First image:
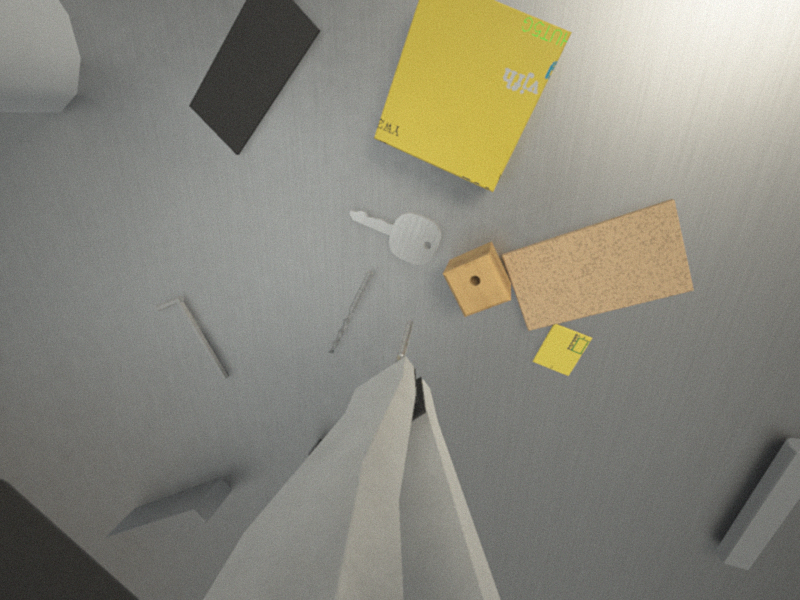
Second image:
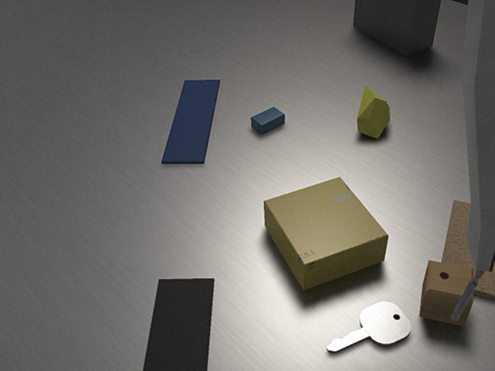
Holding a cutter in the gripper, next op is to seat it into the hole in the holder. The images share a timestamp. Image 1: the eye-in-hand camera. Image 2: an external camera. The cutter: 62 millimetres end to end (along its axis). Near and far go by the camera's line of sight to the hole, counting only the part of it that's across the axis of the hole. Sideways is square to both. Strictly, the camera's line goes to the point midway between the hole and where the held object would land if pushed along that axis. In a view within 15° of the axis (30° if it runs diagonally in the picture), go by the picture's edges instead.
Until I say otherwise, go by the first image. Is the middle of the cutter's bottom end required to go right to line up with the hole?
Yes
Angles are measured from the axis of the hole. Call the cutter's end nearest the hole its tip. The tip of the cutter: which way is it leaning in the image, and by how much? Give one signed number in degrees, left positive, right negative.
6.7°
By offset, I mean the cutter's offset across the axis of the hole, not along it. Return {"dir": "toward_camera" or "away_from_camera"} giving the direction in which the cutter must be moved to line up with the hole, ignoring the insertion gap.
{"dir": "toward_camera"}
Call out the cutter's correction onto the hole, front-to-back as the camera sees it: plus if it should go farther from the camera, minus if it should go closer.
-28.1 mm
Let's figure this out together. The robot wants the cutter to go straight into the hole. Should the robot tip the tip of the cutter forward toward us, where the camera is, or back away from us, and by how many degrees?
Back away from us, 2.6 degrees.
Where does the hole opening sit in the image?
(475, 280)
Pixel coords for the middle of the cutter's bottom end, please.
(410, 323)
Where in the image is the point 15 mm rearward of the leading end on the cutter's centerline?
(405, 340)
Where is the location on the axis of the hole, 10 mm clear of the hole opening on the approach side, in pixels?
(473, 288)
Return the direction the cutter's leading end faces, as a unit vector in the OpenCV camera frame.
[0.16, -0.46, 0.87]
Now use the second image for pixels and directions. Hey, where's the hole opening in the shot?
(444, 275)
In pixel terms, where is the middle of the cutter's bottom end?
(454, 318)
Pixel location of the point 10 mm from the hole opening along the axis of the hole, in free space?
(447, 263)
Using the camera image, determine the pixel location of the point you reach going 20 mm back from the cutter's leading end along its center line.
(468, 293)
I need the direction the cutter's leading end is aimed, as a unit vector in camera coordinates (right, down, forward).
[-0.07, 0.75, 0.66]
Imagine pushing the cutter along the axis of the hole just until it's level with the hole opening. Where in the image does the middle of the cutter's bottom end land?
(450, 330)
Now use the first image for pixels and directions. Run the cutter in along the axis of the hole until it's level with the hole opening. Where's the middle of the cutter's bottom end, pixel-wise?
(414, 314)
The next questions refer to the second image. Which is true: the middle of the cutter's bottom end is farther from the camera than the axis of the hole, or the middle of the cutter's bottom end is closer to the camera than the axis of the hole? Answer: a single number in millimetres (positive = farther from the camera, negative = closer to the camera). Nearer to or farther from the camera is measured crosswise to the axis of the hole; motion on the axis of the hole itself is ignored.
-32.8
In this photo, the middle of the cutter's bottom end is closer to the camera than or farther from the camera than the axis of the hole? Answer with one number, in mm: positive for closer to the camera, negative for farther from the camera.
32.8
